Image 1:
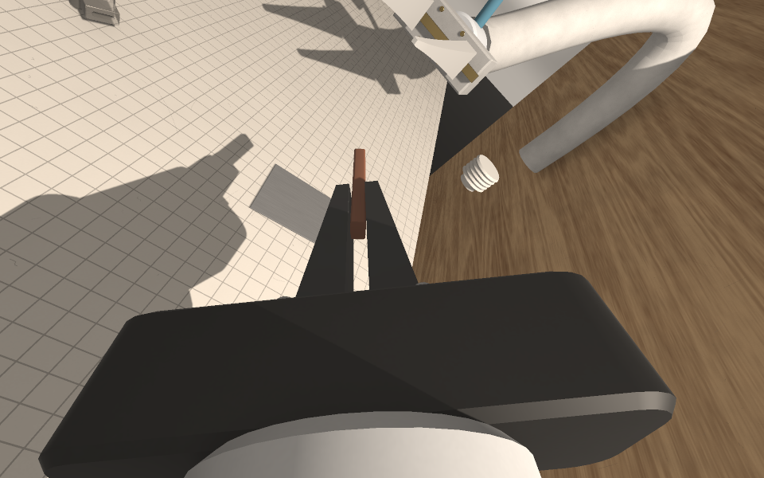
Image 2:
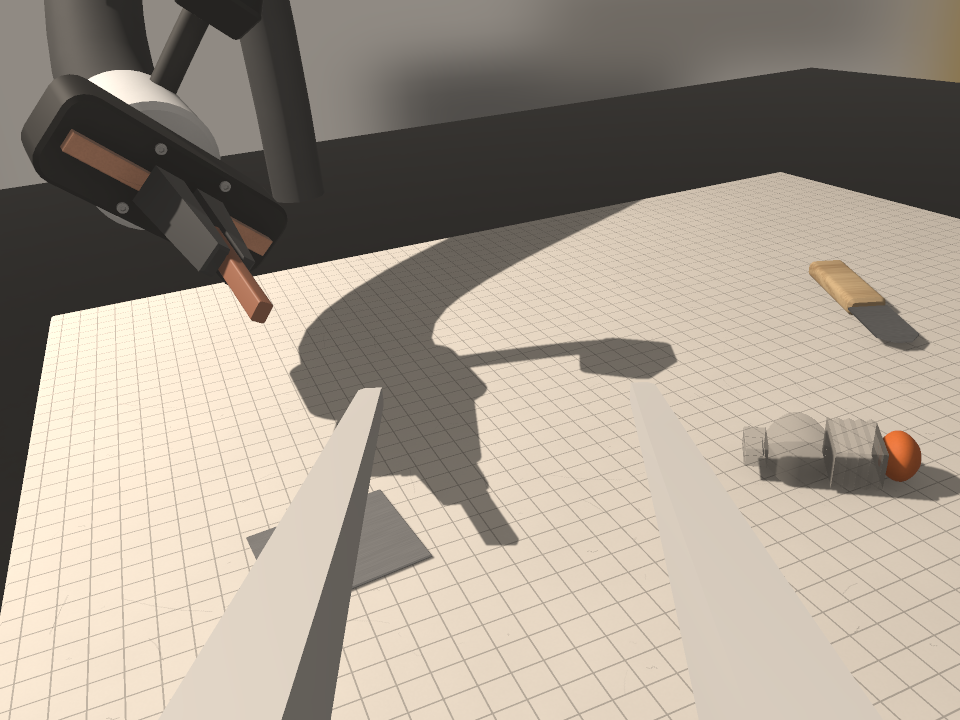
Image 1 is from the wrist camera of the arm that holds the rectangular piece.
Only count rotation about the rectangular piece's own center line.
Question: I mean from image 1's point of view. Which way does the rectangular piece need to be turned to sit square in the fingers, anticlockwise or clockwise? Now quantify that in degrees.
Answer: anticlockwise, 10 degrees
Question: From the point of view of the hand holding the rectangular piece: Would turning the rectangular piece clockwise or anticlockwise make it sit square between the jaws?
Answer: anticlockwise
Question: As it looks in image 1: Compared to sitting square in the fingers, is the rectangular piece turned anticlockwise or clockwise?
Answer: clockwise
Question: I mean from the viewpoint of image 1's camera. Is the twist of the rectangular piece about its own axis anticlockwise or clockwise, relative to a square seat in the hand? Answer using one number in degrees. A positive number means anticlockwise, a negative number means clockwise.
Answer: -10
